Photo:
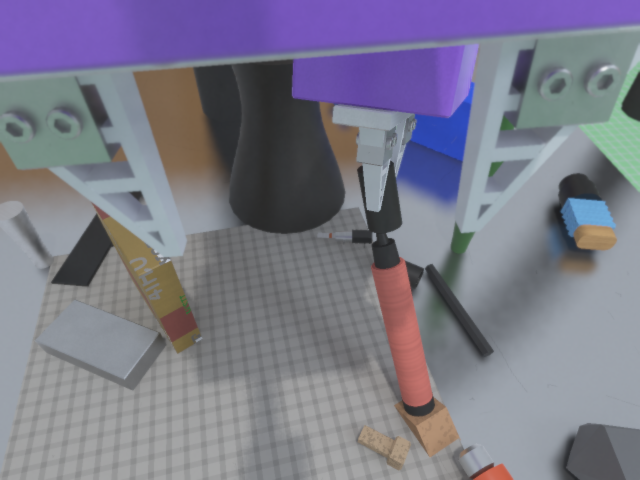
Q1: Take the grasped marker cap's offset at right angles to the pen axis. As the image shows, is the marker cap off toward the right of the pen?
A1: Yes
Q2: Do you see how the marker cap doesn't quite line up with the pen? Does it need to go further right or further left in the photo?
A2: It needs to go further left.
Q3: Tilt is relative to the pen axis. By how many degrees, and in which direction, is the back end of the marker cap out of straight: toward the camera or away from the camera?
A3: 7°, toward the camera
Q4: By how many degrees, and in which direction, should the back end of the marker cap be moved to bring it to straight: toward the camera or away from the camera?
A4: 7°, away from the camera
